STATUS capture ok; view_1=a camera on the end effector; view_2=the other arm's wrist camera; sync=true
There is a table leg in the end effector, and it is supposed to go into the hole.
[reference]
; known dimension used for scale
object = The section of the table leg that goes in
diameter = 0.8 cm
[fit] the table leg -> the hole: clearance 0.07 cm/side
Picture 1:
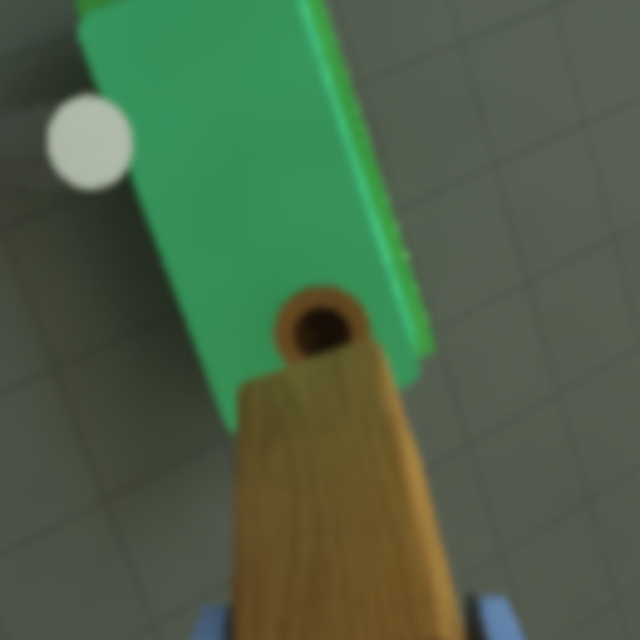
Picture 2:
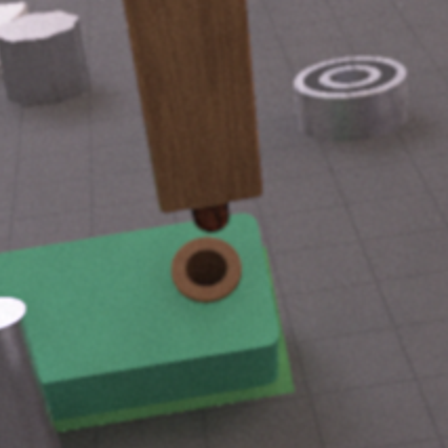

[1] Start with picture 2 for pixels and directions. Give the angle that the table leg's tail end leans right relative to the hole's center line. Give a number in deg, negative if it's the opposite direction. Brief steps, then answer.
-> Tip at (211, 217)
50 mm back along its center line: (188, 44)
If it were straight, that would be at (196, 55)
The difference has a component of 7.2 px left
At about 5.98 px/mm, that's 7.2 / 5.98 = 1.2 mm
Its tail end leans asin(1.2 / 50) = 1° that way, so its tip points right
=> -1
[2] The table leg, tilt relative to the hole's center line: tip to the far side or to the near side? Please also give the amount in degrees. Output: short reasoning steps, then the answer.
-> If it were straight, the table leg would be seen about 32° from end-on
It's seen about 35° from end-on
Its tail end leans 35 - 32 = 3° to the far side, so its tip points to the near side
=> near side, 3 deg
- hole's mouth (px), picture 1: (322, 334)
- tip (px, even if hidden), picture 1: (325, 387)
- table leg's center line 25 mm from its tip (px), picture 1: (332, 445)
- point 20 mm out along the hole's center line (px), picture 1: (321, 375)
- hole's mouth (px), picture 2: (206, 267)
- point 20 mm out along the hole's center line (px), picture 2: (201, 218)
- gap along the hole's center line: 19.8 mm
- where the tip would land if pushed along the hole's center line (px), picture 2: (215, 267)
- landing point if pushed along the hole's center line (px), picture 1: (325, 347)
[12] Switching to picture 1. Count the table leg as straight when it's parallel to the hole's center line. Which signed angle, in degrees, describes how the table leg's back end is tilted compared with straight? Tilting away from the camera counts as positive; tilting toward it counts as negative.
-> -2°
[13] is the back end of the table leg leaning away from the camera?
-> no
